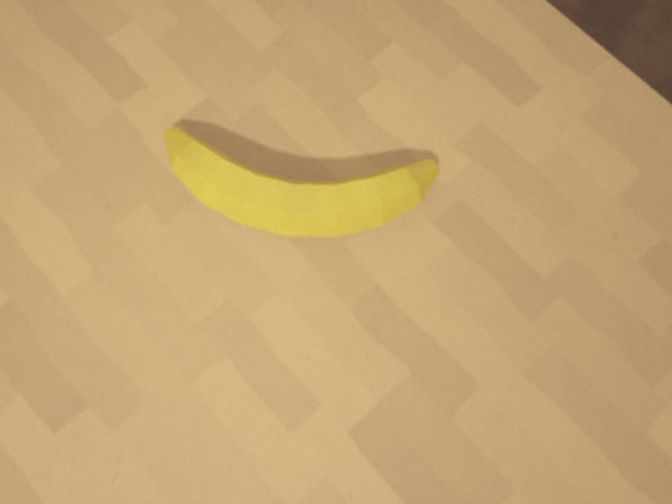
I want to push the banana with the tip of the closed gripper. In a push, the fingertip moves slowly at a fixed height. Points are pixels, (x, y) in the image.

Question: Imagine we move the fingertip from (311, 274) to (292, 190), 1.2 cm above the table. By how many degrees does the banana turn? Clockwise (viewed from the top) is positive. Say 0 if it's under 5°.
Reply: 0
